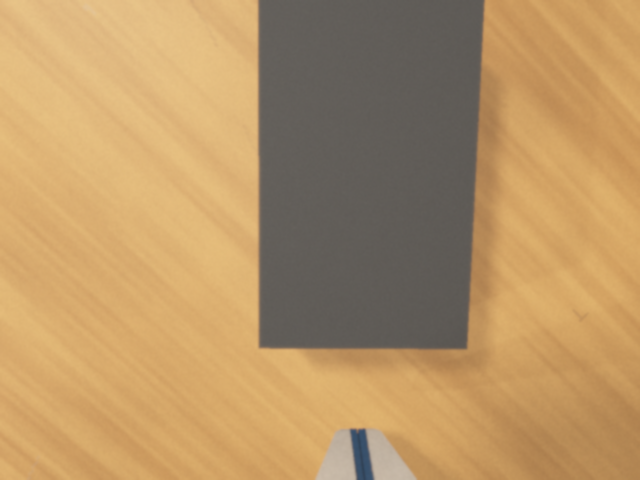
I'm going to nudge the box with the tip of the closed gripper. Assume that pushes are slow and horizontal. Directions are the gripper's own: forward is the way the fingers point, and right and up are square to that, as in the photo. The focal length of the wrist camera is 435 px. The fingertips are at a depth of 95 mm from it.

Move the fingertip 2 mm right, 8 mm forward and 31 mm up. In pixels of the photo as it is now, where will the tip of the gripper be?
(365, 291)

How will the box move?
It slides along with almost no turn.

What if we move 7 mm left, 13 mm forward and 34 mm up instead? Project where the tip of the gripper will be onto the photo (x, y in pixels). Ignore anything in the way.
(325, 267)

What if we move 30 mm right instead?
(493, 432)

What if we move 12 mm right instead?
(411, 433)
